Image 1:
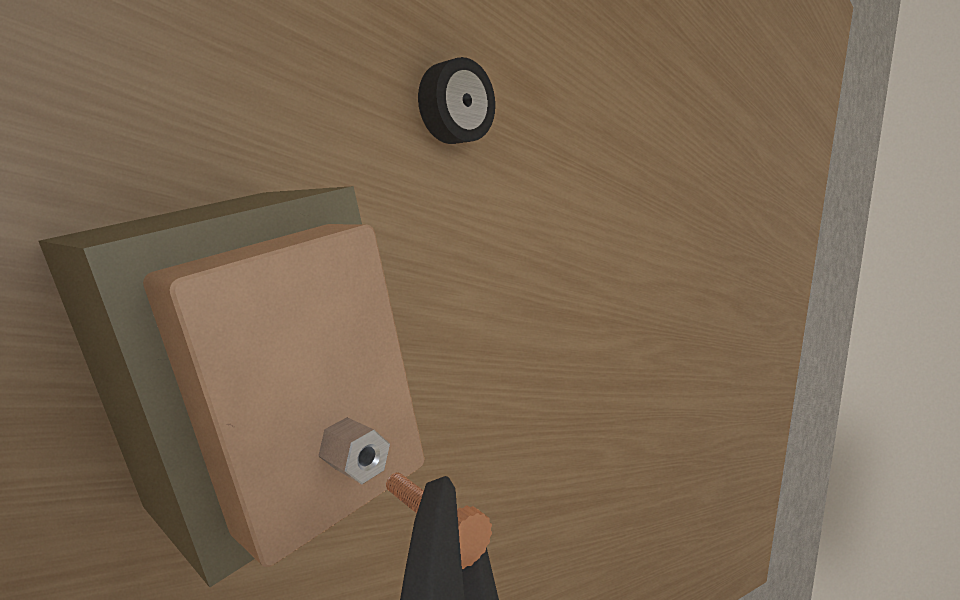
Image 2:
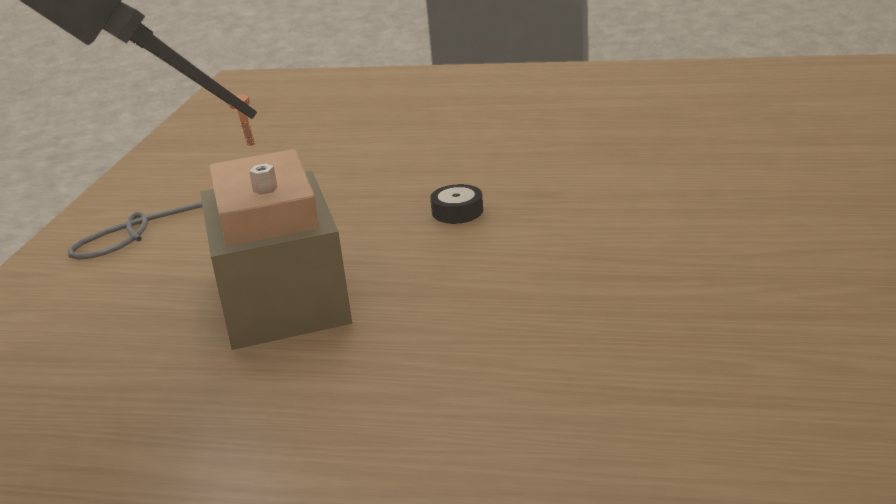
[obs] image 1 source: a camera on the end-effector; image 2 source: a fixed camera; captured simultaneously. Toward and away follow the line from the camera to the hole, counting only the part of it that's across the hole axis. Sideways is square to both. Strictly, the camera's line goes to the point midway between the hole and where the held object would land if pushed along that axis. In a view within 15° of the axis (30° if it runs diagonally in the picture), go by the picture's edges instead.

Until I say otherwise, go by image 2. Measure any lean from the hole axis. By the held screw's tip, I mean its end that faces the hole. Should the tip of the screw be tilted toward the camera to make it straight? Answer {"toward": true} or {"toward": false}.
{"toward": true}
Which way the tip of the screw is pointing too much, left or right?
It points too much to the right.
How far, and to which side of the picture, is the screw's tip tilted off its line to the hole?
5° to the right
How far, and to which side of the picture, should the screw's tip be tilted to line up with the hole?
5° to the left
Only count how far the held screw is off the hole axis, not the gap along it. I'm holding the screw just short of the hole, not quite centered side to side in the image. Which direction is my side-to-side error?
Leftward.
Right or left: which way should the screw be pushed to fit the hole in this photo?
It should be pushed to the right.
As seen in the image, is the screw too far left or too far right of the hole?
Too far left
